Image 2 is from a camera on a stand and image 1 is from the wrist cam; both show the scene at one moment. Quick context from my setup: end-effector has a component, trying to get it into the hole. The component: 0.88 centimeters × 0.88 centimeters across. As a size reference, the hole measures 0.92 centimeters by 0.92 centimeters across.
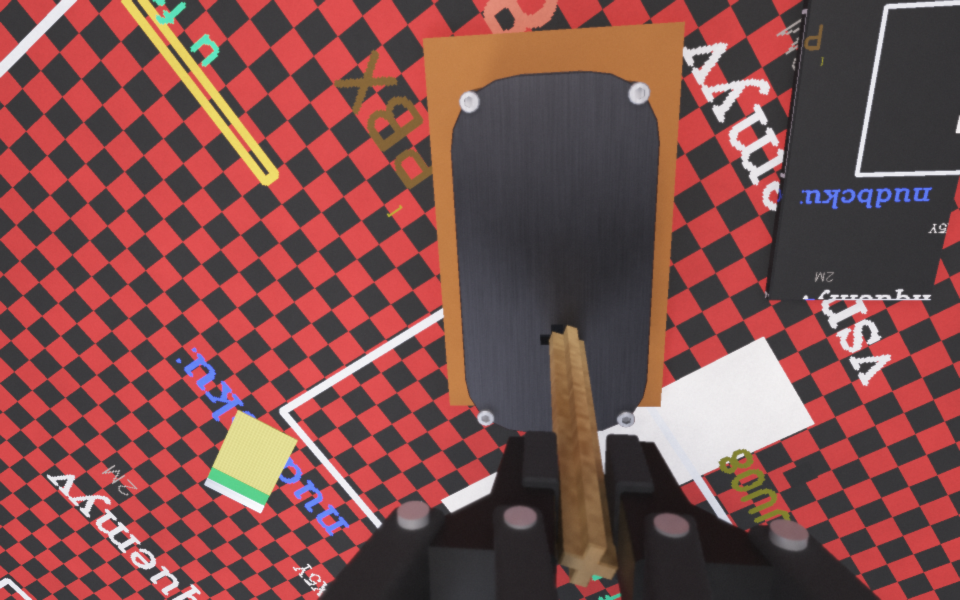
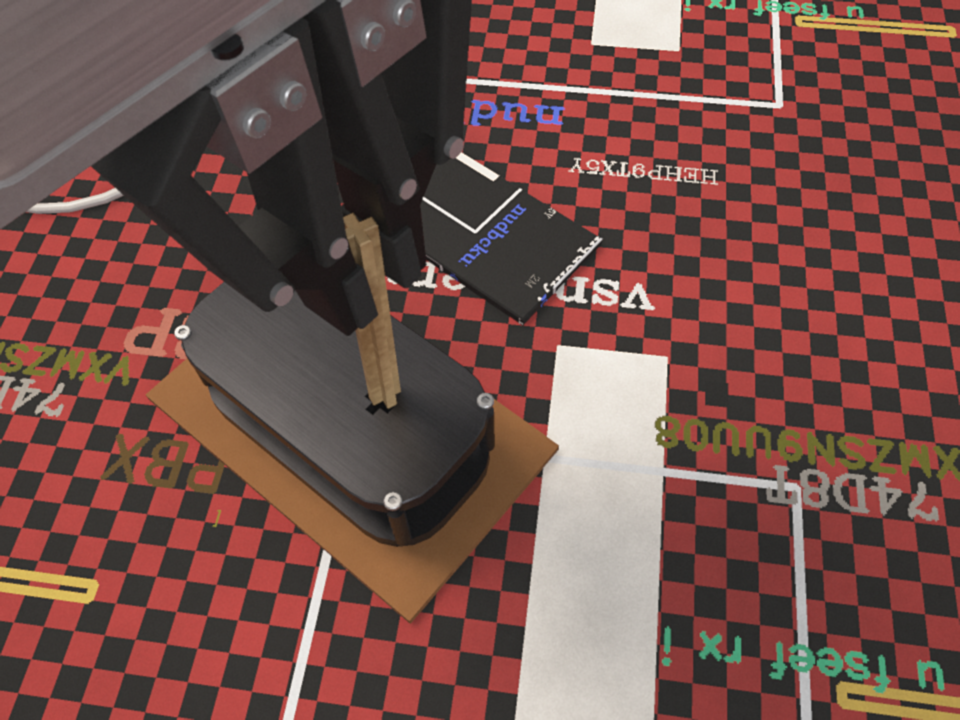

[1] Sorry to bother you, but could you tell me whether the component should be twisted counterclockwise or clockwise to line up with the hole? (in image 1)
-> Counterclockwise
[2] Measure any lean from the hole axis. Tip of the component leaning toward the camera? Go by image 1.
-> Yes
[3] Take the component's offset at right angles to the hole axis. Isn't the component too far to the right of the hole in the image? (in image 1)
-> Yes
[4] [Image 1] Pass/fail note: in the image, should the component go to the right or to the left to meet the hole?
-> To the left
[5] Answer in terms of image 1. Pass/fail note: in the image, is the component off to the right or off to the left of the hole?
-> Off to the right
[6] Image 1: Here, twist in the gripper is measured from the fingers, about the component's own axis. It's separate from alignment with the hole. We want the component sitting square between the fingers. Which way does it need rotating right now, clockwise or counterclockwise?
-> It needs rotating counterclockwise, by 18°.
